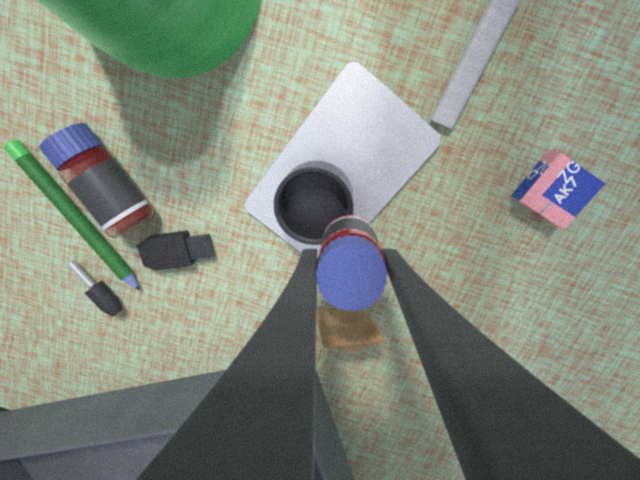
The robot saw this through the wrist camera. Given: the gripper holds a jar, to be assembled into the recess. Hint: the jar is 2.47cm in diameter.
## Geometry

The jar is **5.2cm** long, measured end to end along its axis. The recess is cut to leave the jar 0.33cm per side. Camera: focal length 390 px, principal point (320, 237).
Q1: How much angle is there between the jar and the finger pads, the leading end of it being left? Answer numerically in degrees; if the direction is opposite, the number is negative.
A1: -3
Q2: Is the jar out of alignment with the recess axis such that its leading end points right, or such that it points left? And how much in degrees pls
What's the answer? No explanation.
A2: 0°
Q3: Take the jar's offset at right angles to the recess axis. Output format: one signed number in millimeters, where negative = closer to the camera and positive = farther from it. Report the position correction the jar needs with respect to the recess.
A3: -11.9
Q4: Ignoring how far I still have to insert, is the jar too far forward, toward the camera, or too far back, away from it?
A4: It's too far back.
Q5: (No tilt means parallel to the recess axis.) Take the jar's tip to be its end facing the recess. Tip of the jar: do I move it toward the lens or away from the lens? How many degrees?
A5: Toward the lens, 7°
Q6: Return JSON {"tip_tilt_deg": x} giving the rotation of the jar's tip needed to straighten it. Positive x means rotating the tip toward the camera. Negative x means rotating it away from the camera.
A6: {"tip_tilt_deg": 7}
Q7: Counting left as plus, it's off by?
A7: -19.3 mm
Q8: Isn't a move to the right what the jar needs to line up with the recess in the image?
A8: No
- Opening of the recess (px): (312, 207)
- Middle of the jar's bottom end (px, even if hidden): (349, 240)
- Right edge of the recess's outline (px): (346, 214)
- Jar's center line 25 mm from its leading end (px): (350, 255)
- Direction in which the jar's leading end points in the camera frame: [0.06, -0.23, 0.97]
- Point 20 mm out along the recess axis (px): (307, 221)
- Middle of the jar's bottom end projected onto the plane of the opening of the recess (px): (349, 239)
